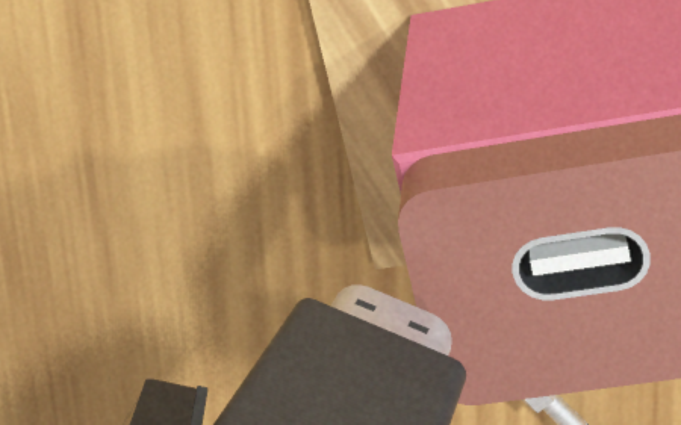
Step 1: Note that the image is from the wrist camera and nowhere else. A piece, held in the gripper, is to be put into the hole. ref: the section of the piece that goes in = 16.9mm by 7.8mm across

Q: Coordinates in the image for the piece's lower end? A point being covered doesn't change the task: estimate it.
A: (392, 323)

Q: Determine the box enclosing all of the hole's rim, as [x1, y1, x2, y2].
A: [518, 233, 643, 294]

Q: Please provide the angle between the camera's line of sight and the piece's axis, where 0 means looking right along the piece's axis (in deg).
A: 32

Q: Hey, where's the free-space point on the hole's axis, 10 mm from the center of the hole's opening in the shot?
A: (588, 305)

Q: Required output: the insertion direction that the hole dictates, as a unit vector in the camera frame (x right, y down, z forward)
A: [0.08, -0.29, 0.95]

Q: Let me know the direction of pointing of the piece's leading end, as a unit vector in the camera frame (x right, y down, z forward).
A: [0.27, -0.20, 0.94]

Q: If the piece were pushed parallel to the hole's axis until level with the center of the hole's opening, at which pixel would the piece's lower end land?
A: (395, 294)

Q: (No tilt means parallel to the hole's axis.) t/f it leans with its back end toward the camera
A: true

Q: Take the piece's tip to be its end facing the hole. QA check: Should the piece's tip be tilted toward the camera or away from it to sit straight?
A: The tip should be tilted 5° toward the camera.

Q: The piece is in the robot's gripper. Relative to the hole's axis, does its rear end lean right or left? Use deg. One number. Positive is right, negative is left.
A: -11

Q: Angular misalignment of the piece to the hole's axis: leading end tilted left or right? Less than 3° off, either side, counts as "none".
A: Right

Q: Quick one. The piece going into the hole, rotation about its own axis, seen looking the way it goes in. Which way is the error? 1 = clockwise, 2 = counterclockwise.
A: 1

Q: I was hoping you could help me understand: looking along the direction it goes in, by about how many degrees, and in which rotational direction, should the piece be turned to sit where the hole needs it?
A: 28° counterclockwise

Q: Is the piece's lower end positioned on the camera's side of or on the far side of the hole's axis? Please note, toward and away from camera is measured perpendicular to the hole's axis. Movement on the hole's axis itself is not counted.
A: Far side
